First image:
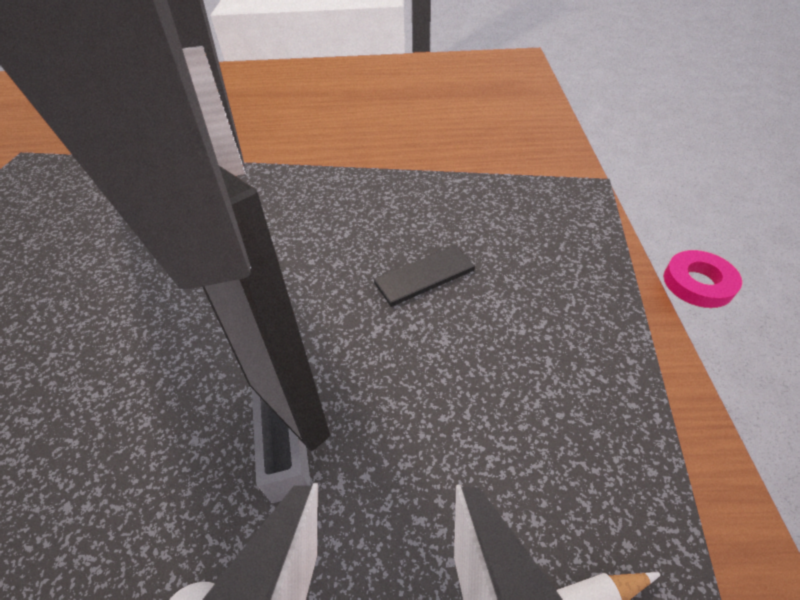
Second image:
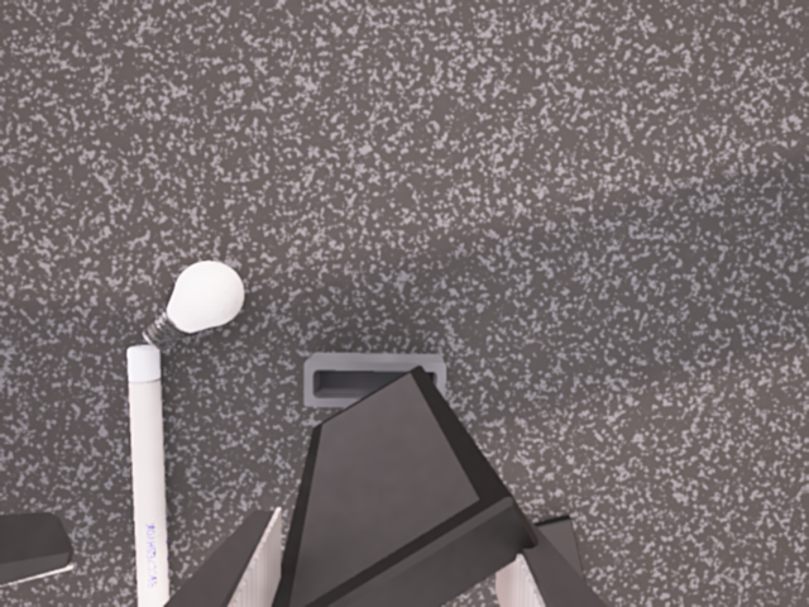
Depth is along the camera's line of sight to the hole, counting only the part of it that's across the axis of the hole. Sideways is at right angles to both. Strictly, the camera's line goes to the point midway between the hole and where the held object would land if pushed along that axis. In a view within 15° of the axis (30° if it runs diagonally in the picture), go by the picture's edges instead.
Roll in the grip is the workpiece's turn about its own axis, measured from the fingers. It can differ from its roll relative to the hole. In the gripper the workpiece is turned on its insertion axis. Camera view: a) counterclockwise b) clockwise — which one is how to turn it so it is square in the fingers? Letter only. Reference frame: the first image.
b
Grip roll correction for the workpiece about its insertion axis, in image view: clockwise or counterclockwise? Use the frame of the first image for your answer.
clockwise
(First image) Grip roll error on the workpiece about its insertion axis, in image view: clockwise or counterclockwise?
counterclockwise
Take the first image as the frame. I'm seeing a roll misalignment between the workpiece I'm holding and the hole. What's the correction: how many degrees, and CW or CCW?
31° CW
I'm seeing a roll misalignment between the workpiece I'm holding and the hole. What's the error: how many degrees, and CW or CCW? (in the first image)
31° CCW
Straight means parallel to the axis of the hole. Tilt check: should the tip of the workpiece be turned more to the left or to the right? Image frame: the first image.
right
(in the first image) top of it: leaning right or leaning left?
right
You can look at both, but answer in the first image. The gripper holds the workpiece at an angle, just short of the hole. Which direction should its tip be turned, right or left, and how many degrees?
Right, 2 degrees
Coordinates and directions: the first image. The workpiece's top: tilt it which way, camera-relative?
Toward the camera.
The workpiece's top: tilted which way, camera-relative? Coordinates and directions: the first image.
Away from the camera.
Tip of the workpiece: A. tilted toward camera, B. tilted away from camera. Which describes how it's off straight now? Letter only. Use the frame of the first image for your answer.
A
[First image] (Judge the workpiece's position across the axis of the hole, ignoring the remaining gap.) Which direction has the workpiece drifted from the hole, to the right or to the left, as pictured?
It has drifted to the right.
